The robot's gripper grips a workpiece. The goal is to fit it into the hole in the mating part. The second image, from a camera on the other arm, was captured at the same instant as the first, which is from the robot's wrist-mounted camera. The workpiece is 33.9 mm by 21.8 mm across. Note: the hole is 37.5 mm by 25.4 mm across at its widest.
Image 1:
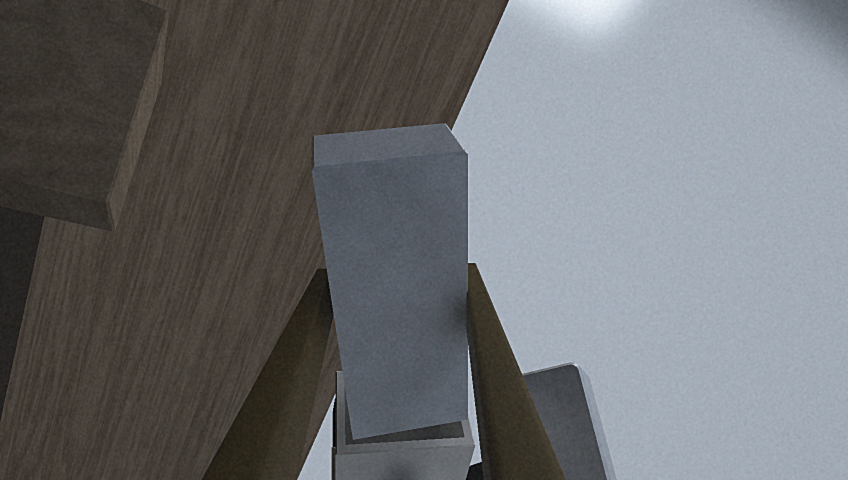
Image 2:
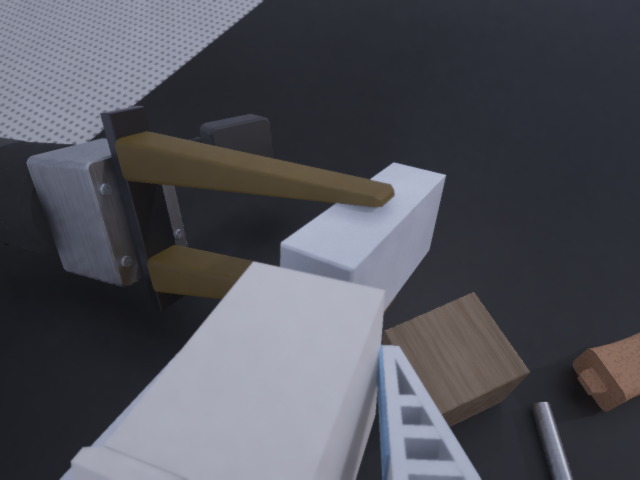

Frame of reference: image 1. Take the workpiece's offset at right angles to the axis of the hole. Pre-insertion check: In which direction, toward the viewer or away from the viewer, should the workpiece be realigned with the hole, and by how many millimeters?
Away from the viewer, 6.4 mm

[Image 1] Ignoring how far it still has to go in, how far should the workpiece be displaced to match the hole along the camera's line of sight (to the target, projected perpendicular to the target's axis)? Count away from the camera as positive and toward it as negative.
+6.4 mm

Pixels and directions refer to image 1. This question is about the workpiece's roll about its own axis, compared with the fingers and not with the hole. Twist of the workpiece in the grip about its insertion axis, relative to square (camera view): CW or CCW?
CCW

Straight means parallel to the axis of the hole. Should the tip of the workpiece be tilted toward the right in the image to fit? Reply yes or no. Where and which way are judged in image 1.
no

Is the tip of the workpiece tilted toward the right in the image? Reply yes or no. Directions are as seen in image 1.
yes

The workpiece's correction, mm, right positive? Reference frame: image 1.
-1.0 mm

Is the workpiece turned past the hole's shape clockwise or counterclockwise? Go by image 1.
counterclockwise

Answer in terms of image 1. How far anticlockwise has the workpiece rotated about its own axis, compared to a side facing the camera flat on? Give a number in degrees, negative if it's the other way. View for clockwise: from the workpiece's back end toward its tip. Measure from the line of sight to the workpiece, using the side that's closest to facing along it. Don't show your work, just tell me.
+5

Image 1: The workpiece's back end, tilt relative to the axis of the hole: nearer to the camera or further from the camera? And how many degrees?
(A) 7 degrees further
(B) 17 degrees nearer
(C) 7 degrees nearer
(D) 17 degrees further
A

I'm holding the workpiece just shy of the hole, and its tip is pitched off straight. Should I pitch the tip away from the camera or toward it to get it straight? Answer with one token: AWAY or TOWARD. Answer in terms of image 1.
AWAY
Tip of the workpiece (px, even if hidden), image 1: (405, 403)
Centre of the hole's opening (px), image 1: (402, 406)
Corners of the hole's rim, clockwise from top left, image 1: (344, 377), (451, 372), (464, 437), (345, 444)
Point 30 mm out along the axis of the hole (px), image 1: (410, 345)
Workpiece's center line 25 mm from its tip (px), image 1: (400, 340)
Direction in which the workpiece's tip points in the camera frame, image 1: [0.04, 0.87, 0.49]
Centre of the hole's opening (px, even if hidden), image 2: (319, 342)
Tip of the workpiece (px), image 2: (310, 309)
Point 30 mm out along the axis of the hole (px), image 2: (353, 271)
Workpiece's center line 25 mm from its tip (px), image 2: (350, 268)
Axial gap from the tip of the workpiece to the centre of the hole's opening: 10.8 mm
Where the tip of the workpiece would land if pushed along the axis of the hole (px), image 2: (295, 336)
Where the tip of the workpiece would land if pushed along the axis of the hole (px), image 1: (403, 423)

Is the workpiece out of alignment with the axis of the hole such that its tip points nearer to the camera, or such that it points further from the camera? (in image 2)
Nearer

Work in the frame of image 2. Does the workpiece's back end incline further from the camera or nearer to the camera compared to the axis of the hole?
Further
